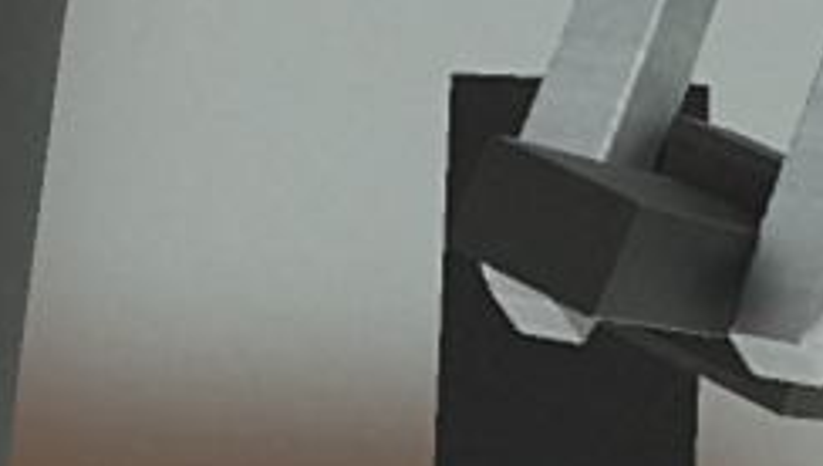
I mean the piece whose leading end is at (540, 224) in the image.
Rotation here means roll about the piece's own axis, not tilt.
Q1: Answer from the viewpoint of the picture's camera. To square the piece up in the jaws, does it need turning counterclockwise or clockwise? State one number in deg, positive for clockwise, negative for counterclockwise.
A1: -16
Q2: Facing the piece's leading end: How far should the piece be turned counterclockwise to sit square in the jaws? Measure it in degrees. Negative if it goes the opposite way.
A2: 16
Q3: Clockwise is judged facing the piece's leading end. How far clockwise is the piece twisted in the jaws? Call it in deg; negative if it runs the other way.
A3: 16
